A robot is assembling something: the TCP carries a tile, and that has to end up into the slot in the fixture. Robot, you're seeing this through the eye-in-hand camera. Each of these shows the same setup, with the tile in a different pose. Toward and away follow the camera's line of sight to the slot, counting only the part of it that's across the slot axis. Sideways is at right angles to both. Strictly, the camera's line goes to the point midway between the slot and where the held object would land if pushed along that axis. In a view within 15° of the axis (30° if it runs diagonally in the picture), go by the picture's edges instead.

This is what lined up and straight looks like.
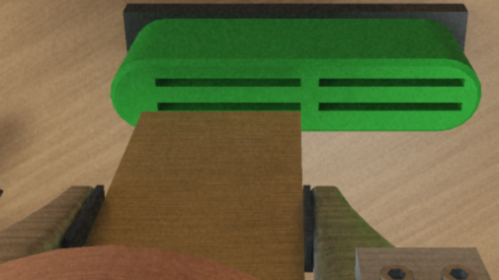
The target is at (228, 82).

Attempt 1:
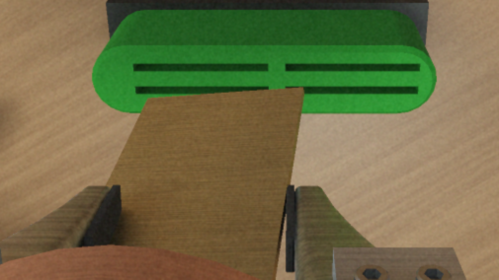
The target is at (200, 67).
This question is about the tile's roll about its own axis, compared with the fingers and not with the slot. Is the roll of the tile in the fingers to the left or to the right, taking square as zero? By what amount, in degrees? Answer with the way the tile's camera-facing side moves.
left, 10.0 degrees
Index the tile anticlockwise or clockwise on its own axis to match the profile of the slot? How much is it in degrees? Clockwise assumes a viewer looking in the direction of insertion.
clockwise, 9.4 degrees
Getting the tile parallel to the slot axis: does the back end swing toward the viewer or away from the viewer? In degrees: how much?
toward, 11.3 degrees
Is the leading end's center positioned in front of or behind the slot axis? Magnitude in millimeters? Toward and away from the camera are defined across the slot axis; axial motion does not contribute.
in front, 10.5 mm
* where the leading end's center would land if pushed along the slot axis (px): (235, 43)

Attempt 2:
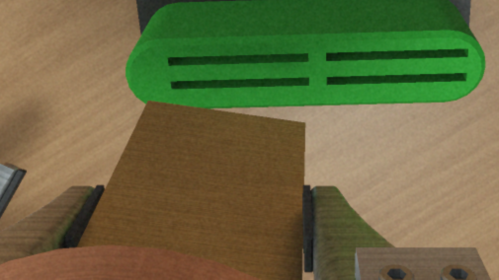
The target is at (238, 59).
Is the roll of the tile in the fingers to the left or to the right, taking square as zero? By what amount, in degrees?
right, 8.3 degrees
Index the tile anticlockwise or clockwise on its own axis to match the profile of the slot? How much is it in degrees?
anticlockwise, 10.5 degrees
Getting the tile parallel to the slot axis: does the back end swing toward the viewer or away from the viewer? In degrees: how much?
toward, 0.2 degrees
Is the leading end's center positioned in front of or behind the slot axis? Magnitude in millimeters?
behind, 3.4 mm
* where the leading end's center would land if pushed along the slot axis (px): (236, 70)

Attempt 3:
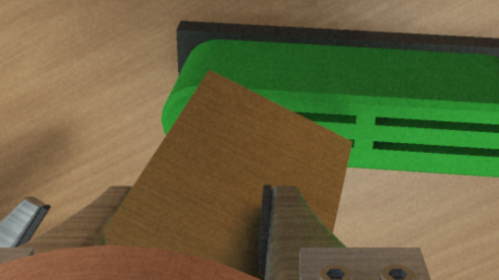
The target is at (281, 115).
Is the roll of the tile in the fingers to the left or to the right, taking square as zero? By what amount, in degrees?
right, 24.0 degrees
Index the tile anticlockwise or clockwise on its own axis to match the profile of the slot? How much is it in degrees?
anticlockwise, 22.8 degrees
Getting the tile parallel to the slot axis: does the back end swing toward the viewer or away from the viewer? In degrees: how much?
toward, 3.8 degrees
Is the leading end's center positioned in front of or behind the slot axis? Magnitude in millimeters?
in front, 8.4 mm
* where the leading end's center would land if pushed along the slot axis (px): (283, 87)

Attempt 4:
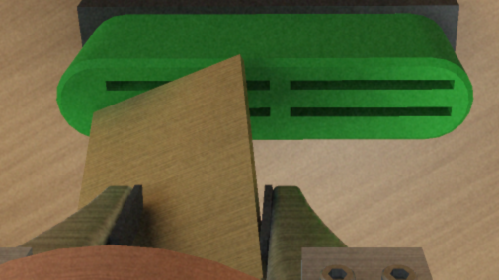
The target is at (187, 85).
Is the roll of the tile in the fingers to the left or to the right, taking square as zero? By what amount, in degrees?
left, 21.8 degrees
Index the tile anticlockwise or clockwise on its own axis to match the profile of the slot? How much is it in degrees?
clockwise, 22.6 degrees
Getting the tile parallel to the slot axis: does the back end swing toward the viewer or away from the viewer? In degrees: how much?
toward, 11.5 degrees
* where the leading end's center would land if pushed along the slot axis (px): (168, 84)

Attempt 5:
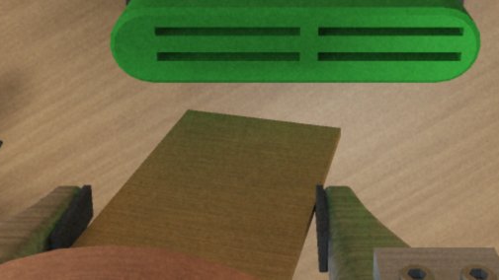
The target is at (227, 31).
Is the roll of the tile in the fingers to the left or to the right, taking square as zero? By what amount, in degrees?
right, 0.3 degrees
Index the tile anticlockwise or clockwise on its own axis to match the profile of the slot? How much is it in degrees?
0.0 degrees
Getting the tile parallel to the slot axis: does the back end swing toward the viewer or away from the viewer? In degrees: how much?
away, 0.3 degrees
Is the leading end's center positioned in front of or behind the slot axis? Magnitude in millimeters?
behind, 12.6 mm
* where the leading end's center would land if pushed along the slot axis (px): (266, 78)
